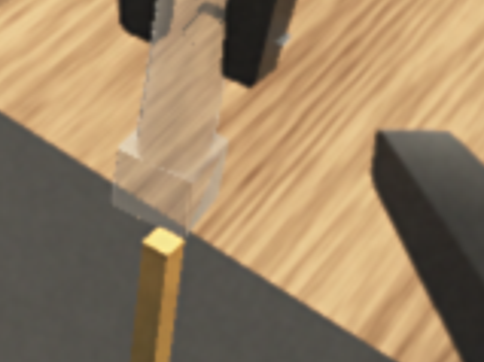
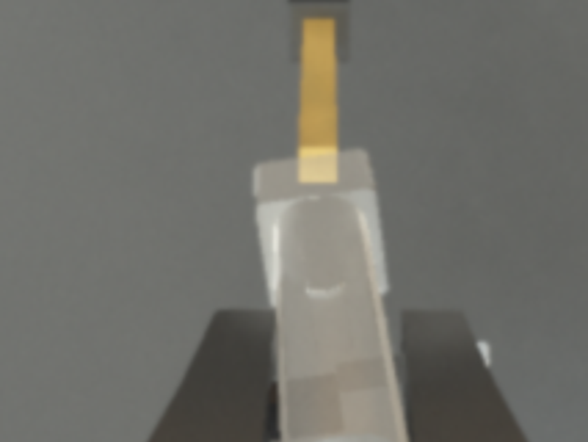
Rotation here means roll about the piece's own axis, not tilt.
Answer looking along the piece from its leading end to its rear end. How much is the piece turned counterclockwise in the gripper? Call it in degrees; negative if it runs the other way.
-7
